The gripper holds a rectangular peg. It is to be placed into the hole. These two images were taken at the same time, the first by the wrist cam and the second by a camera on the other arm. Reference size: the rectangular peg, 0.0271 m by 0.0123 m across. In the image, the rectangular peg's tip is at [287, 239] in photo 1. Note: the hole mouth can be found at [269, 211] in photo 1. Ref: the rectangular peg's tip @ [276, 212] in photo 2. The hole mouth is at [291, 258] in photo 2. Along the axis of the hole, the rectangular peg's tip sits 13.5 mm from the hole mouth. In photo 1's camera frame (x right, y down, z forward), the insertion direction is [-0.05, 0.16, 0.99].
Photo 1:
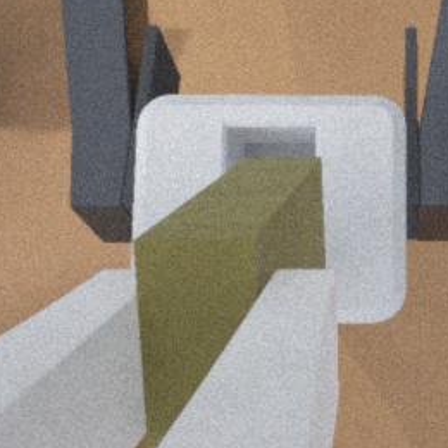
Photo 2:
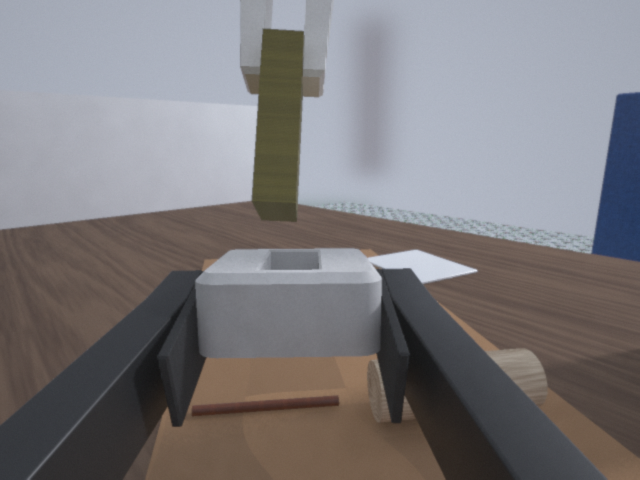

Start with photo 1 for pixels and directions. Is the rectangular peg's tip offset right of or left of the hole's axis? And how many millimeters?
4.9 mm right
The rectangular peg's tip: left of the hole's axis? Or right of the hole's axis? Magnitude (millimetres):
4.9 mm right
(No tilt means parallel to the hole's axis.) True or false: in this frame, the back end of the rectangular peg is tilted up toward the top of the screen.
False
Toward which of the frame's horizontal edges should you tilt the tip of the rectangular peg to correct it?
Toward the bottom edge
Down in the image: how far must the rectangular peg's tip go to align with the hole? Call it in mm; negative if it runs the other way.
-5.7
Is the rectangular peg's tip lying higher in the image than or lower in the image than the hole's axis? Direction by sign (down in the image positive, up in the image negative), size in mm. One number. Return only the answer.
5.7
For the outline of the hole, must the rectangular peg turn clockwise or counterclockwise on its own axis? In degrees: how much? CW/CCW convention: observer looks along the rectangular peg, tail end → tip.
1 degree clockwise
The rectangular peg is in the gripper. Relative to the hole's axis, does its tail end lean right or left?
left
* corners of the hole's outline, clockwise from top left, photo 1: [226, 125], [316, 125], [313, 298], [220, 299]
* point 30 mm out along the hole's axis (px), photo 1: [240, 194]
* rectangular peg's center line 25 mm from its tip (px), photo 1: [255, 285]
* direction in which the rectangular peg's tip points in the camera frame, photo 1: [0.00, -0.14, 0.99]
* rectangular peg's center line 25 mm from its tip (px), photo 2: [280, 136]
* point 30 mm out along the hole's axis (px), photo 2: [290, 157]
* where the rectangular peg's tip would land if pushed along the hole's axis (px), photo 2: [277, 255]
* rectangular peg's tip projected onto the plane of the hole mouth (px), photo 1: [296, 243]
